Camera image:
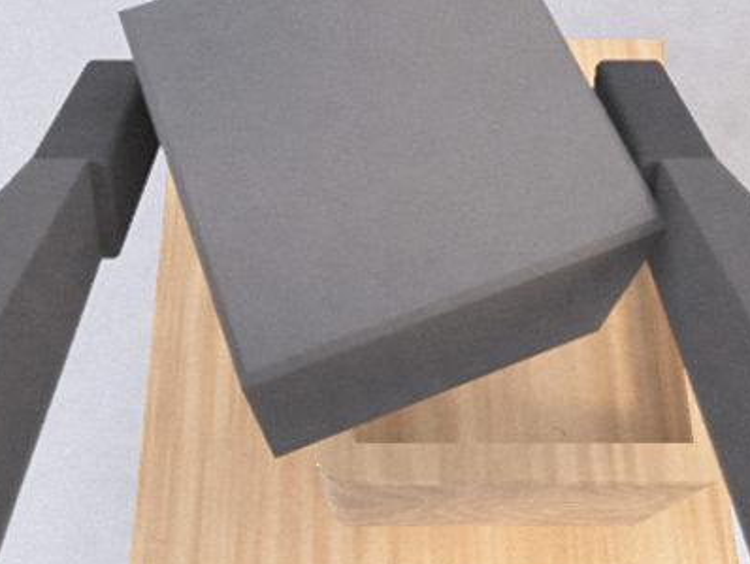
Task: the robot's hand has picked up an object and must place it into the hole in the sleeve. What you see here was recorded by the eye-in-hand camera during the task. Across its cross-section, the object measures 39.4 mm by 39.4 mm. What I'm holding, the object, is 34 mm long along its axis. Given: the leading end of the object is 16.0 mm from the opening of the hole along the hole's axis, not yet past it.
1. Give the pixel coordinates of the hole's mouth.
(513, 280)
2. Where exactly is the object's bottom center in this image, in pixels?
(377, 242)
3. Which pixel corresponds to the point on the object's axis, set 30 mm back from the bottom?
(378, 130)
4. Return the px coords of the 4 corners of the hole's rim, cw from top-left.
(356, 137), (652, 137), (693, 443), (353, 443)
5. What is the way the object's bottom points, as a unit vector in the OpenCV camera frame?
[0.00, 0.46, 0.89]
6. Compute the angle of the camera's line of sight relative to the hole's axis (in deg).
20°
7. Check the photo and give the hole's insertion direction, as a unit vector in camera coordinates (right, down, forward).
[0.00, 0.46, 0.89]
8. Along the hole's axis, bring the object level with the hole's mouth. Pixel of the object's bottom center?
(377, 284)
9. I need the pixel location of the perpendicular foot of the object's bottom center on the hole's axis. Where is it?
(528, 237)
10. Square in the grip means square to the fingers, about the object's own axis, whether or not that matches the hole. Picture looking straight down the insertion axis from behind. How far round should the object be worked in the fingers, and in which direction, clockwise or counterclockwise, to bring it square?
21° clockwise
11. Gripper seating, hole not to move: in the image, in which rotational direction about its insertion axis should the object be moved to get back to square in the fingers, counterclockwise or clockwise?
Clockwise
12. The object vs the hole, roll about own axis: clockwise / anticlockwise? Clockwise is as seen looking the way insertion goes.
anticlockwise
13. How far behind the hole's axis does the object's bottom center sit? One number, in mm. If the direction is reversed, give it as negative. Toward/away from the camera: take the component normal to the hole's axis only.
-4.4
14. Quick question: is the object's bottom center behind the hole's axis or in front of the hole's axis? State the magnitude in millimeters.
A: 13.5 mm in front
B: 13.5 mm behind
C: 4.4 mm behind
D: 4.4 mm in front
D
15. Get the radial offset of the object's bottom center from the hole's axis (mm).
18.4 mm
